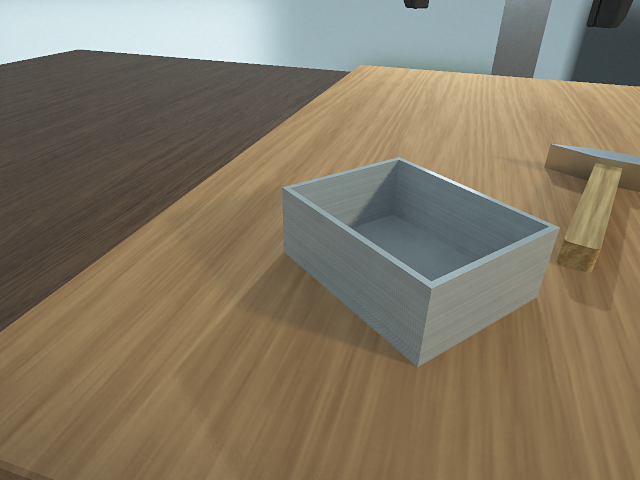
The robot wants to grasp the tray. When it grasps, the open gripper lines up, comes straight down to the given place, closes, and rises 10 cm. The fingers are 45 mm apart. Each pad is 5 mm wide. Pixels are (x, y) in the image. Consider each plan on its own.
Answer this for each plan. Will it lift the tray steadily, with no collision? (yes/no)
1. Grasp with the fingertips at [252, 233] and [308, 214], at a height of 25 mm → no
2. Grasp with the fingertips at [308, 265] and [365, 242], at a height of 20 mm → yes
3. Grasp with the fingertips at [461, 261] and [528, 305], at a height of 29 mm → yes
